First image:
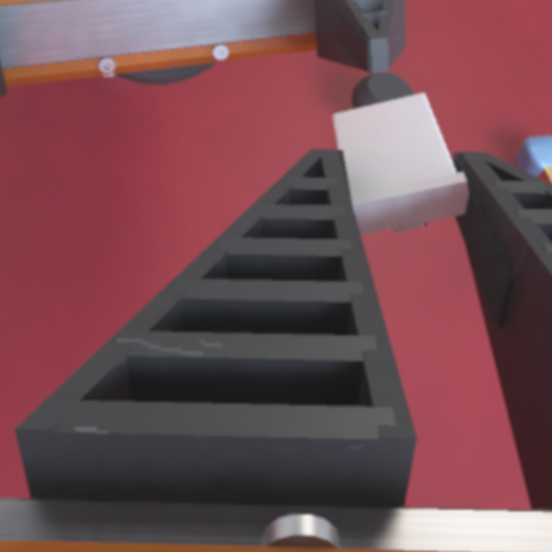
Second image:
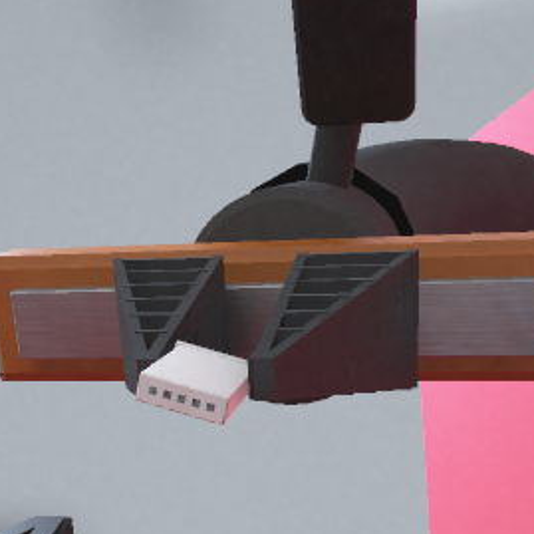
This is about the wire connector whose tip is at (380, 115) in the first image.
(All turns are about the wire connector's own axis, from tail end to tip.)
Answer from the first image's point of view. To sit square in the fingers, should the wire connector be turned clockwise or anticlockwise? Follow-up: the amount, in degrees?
clockwise, 16°
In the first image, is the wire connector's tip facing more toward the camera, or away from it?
away
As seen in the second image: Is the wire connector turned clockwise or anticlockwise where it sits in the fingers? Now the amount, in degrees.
clockwise, 16°
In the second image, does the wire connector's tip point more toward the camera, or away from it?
toward
